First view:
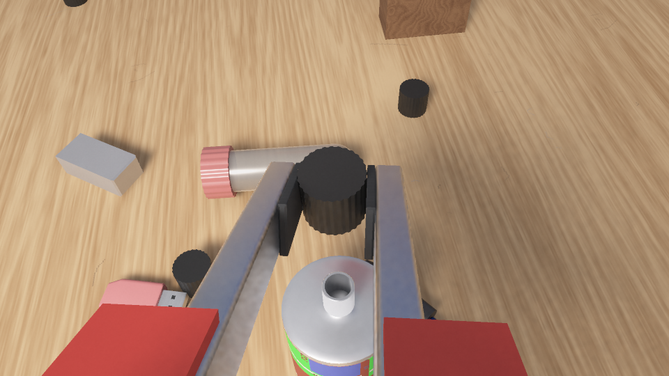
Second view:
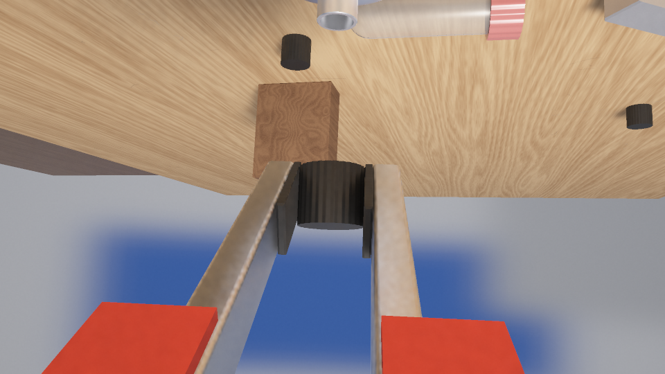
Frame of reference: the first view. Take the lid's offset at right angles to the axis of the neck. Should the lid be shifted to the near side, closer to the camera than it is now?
Yes

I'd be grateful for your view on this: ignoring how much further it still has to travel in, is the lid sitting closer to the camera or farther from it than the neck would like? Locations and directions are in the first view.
farther

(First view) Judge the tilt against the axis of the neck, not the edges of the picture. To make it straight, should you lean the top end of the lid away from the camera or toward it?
away

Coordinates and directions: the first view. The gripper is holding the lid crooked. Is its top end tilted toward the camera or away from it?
toward

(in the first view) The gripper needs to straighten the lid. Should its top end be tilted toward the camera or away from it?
away
